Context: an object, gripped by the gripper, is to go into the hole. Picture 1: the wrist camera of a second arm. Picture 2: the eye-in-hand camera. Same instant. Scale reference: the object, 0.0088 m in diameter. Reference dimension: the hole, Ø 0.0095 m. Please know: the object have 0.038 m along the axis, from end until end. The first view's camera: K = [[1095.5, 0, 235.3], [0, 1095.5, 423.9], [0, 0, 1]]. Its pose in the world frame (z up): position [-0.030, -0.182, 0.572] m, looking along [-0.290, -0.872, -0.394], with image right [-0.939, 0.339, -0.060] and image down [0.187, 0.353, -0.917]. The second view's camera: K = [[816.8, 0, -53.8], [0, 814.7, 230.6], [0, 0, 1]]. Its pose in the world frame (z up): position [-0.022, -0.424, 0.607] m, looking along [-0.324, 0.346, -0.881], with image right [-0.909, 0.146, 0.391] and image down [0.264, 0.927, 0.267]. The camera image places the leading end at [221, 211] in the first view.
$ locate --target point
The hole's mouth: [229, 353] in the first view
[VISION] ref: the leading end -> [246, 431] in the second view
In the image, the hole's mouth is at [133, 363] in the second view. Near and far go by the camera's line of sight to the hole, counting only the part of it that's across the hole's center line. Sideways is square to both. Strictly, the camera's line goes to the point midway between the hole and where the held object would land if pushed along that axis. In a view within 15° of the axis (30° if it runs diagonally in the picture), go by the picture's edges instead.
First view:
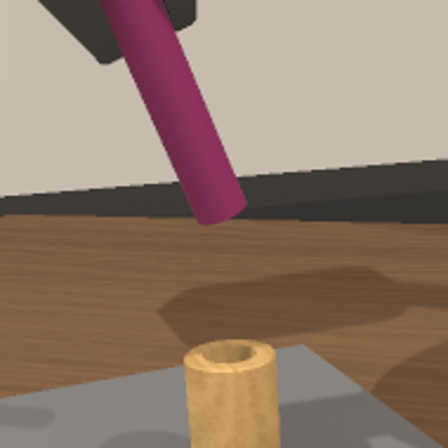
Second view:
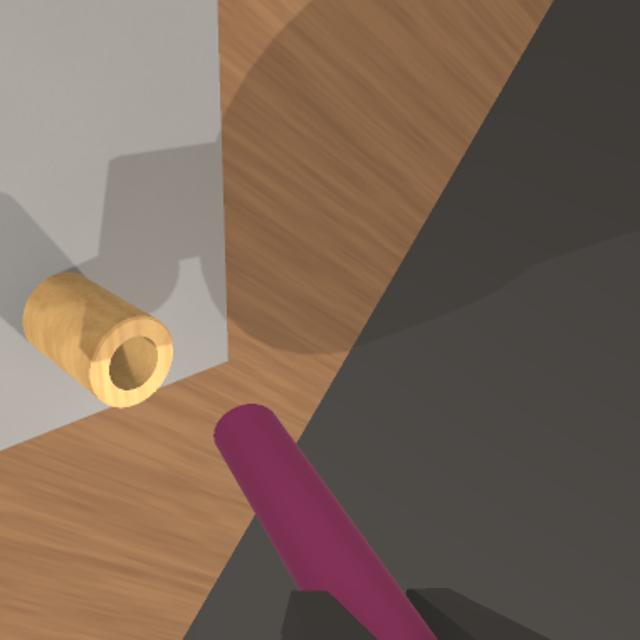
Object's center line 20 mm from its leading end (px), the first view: [173, 100]
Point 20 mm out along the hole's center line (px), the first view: [222, 241]
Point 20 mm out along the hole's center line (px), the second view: [218, 421]
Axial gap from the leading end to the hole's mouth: 25 mm
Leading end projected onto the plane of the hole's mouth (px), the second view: [136, 357]
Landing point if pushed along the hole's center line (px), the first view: [231, 351]

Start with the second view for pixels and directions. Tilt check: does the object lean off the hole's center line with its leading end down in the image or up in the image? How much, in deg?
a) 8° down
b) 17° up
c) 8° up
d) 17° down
b

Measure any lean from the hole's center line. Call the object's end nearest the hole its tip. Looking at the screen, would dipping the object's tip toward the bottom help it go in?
Yes

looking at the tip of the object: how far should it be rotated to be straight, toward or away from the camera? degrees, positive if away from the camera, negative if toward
-13°

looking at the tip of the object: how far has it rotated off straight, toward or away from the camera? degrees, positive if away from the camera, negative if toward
+13°

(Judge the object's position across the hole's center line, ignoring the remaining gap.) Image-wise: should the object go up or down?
Down

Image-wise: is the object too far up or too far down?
Too far up

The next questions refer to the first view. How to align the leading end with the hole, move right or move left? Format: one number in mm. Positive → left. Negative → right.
0

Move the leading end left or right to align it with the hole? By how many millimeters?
0 mm
